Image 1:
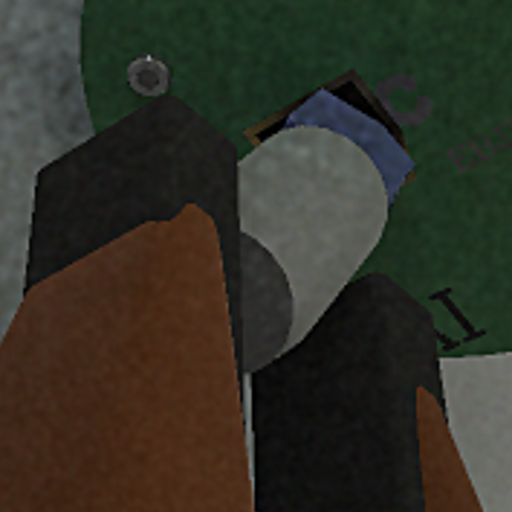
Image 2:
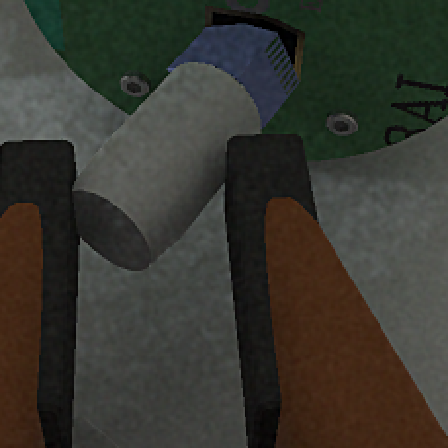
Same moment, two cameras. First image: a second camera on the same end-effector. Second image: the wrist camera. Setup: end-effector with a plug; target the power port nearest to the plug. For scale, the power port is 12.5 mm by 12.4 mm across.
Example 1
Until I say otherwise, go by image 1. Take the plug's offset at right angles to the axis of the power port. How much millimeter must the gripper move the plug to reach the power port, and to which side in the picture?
1 mm to the left

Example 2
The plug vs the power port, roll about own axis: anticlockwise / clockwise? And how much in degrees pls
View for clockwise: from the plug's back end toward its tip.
30 degrees anticlockwise

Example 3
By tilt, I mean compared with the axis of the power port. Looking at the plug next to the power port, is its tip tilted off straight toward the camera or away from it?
Its tip is tilted off away from the camera.

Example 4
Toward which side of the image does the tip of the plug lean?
Right

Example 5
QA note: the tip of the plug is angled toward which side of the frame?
Right
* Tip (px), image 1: (346, 165)
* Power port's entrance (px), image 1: (337, 150)
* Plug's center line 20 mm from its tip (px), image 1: (283, 231)
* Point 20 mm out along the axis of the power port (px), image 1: (314, 267)
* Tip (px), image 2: (255, 58)
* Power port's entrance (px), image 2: (253, 50)
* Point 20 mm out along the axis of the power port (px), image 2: (223, 149)
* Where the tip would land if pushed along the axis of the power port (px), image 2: (259, 46)
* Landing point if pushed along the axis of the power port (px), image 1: (349, 152)

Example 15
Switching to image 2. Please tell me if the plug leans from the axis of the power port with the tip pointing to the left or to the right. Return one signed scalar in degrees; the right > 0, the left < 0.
18

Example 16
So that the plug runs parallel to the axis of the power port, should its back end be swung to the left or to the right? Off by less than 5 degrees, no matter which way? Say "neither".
Right
